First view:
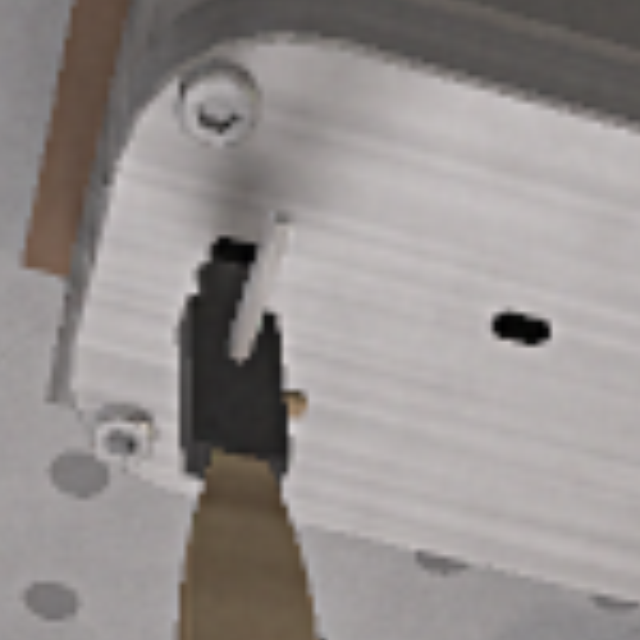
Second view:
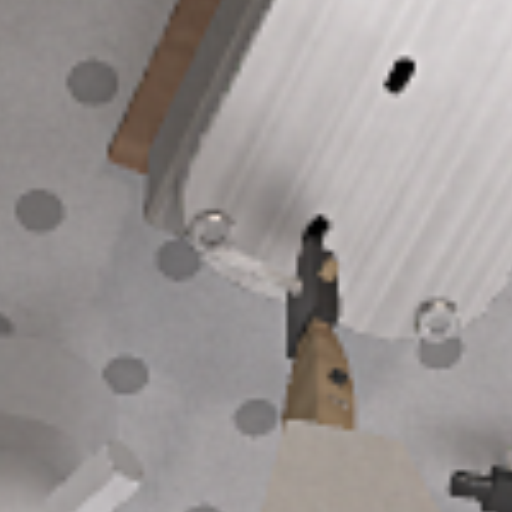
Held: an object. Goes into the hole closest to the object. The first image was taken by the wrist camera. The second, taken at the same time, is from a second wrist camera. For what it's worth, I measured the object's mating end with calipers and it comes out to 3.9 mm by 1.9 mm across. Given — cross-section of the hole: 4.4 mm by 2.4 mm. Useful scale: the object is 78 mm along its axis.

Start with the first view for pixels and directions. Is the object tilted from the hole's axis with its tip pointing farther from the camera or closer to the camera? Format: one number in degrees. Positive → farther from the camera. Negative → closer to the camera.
+5

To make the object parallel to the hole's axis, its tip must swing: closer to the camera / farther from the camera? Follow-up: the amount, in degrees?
5 degrees closer

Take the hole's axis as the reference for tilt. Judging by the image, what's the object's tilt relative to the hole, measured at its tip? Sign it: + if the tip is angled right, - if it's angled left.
-6°

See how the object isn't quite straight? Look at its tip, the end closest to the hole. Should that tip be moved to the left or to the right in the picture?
Right

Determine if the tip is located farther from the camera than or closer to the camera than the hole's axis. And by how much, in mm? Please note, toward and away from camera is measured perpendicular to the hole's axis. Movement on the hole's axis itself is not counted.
1 mm closer

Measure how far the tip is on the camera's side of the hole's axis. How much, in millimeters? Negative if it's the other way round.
+1

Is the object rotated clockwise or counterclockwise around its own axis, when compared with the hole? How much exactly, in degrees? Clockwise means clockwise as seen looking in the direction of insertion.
Hard to tell from this view: probably between 5 degrees clockwise and 26 degrees counterclockwise. I'd look again from closer, or from another side.

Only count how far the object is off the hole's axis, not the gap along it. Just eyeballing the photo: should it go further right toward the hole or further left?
It should go further right.

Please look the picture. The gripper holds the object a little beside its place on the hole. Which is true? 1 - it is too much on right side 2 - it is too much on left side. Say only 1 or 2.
2
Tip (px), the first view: (224, 274)
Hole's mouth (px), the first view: (239, 255)
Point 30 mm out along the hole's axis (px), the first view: (207, 578)
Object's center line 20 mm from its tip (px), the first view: (236, 466)
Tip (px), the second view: (309, 251)
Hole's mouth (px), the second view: (315, 232)
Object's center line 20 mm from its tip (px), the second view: (313, 335)
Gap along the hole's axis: 3 mm
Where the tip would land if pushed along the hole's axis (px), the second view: (307, 238)
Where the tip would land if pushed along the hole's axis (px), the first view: (227, 245)
